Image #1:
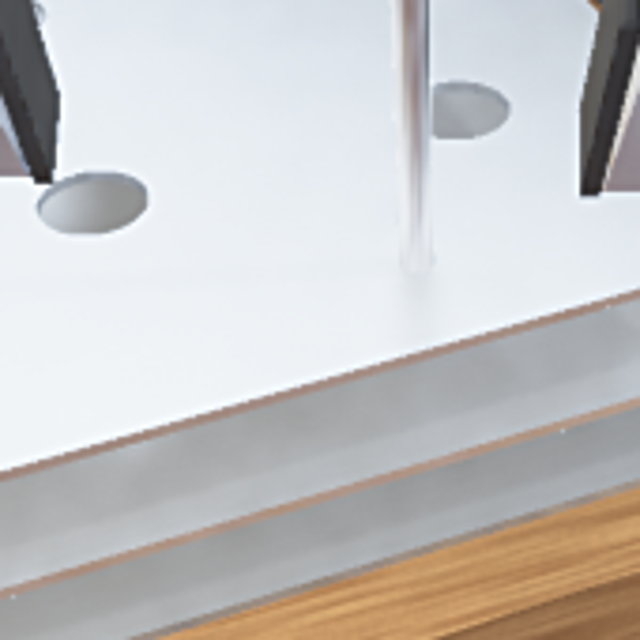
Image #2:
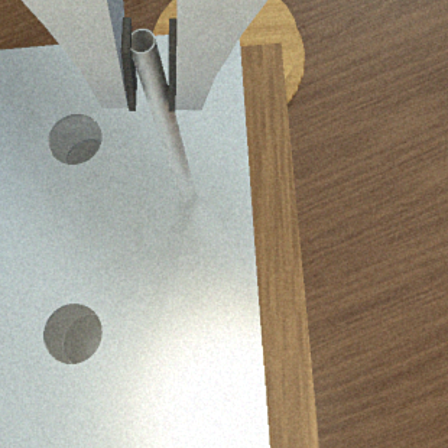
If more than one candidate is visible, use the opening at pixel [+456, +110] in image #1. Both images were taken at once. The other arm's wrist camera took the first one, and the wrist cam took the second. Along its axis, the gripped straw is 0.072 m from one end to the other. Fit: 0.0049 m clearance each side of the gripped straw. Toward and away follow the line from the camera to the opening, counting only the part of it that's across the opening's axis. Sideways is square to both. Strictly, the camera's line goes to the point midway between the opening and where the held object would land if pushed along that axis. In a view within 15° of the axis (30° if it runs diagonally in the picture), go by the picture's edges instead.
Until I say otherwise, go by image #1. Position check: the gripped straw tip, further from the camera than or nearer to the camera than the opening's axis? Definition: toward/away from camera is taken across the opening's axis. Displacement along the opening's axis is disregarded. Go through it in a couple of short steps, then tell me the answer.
Image #1: tip at (416, 263), opening at (456, 110)
Image #2: tip at (188, 196), opening at (74, 138)
Let g be the gap along the axis, d the offset away from image #1's camera, and s the offset to the right in image #1
s ≈ -5.2 mm
In image #1 it looks -17.4 mm out along the axis: 0.84 g + 0.54 d + 0.01 s = -17.4
In image #2 it looks 15.4 mm across the axis (right is positive): -0.6 d + 0.8 s = 15.4
Solving: g = 0.3 mm, d = -32.6 mm
=> Nearer

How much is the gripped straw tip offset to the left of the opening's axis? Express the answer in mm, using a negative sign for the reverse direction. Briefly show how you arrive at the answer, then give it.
Tip at (416, 263), opening at (456, 110)
Gap along the axis ≈ 0.1 mm
Pushed straight in, it lands at (416, 264)
Its miss has a component of 42.8 px to the left
Scale that way ≈ 8.23 px/mm
Offset = 42.8 / 8.23 = 5.2 mm
=> 5.2
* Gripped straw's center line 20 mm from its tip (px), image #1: (412, 116)
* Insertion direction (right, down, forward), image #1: [0.04, 0.75, 0.66]
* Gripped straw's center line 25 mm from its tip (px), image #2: (177, 159)
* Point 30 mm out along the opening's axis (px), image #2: (39, 84)
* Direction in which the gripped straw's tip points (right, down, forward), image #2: [0.12, 0.31, 0.94]
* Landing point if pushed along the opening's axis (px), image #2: (188, 197)

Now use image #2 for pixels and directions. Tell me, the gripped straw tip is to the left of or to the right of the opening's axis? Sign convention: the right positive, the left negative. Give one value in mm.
18.6

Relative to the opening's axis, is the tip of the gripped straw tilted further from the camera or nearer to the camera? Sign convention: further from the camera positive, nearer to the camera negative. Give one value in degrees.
0
